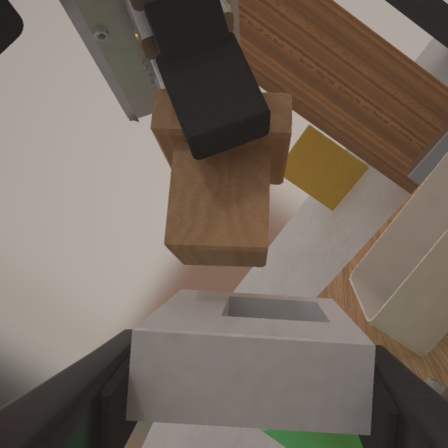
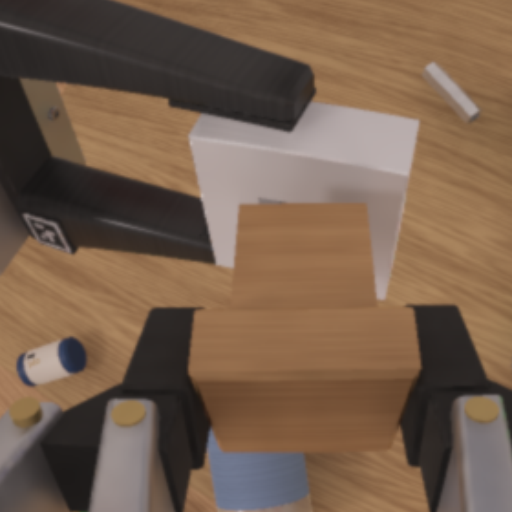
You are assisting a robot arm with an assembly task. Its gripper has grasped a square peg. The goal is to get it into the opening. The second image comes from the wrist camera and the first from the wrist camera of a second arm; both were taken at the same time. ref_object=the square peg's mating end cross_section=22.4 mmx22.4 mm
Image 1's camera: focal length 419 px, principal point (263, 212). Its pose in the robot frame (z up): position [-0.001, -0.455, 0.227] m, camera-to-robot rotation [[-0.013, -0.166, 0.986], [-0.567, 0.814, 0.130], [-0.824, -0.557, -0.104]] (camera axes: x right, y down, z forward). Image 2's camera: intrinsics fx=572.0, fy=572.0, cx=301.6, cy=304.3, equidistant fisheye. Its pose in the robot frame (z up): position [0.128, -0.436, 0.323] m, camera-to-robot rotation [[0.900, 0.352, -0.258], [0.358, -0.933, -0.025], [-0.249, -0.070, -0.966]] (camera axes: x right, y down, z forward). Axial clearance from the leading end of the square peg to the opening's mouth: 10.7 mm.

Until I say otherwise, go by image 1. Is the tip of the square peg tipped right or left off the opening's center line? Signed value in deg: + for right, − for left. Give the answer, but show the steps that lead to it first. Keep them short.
Tip at (220, 258)
20 mm back along its center line: (224, 181)
If it were straight, that would be at (225, 176)
The difference has a component of 2.1 px left
At about 4.05 px/mm, that's 2.1 / 4.05 = 0.5 mm
Its back end leans asin(0.5 / 20) = 1° that way, so its tip points right
Answer: 1
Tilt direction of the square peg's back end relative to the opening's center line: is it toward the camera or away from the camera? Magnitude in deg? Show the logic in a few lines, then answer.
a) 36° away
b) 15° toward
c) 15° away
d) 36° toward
If it were straight, the square peg would be seen about 85° from end-on
It's seen about 100° from end-on
Its back end leans 100 - 85 = 15° away from the camera, so its tip points toward the camera
Answer: c
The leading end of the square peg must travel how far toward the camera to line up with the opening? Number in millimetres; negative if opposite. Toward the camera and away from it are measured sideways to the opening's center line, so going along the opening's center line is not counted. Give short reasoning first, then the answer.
Image 1: tip at (220, 258), opening at (274, 307)
Image 2: tip at (303, 241), opening at (311, 242)
Let g be the gap along the axis, d the offset away from image 1's camera, and s the offset to the right in image 1
s ≈ -13.6 mm
In image 1 it looks 10.6 mm out along the axis: 0.98 g + 0.2 d + 0.01 s = 10.6
In image 2 it looks -1.6 mm across the axis (right is positive): 0.98 d + 0.22 s = -1.6
Solving: g = 10.7 mm, d = 1.4 mm
Answer: 1.4
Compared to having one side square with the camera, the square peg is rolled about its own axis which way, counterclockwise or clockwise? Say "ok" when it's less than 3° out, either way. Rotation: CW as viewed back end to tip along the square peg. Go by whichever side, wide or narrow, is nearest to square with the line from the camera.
clockwise
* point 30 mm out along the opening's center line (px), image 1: (282, 182)
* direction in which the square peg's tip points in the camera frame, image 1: [-0.03, 0.96, -0.29]
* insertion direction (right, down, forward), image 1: [-0.06, 1.00, -0.02]
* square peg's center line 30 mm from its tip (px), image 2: (304, 383)
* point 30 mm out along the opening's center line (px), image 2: (273, 360)
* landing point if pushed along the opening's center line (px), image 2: (316, 201)
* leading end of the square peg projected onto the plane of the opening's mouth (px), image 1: (217, 303)
